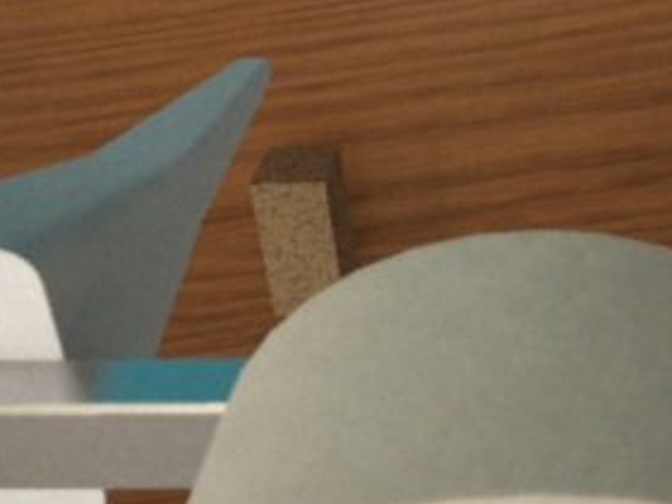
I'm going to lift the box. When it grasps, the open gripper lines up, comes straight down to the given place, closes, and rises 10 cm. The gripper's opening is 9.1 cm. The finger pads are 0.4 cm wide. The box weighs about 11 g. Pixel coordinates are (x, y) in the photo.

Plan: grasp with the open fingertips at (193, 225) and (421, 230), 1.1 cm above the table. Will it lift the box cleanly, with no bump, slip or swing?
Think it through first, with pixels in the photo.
Way in: clear.
The fingers overlap it by 1.4 cm from their tips.
Width at the pads: 2.8 cm
Once gripped, the pads press on it head-on.
Weight: about 11 g
Center of mass: (306, 230), 0.1 cm horizontally from the middle of where it's gripped
The pads can hold that.
Answer: Yes
